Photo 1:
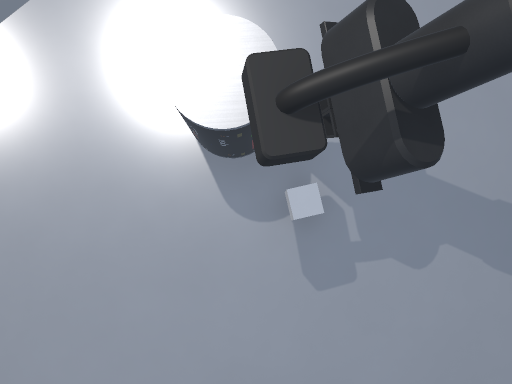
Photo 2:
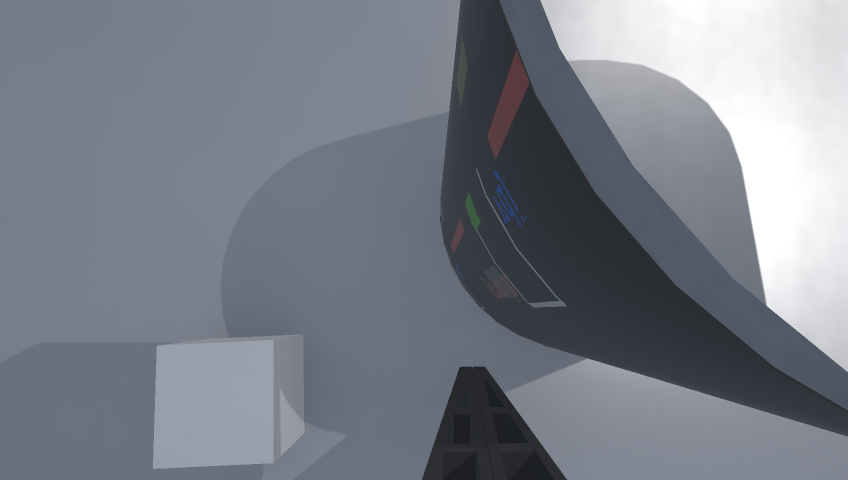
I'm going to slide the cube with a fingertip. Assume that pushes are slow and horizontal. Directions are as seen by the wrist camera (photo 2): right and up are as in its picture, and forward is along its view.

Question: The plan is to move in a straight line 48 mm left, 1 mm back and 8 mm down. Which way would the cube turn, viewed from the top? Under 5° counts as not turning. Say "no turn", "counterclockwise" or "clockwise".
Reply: clockwise

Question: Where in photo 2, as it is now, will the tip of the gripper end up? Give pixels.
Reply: [268, 424]

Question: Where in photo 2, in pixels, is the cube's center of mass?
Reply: [237, 393]

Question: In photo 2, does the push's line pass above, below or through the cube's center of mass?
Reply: Below it

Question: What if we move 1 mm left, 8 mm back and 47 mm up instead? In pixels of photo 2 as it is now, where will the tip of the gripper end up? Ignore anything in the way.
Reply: [470, 186]
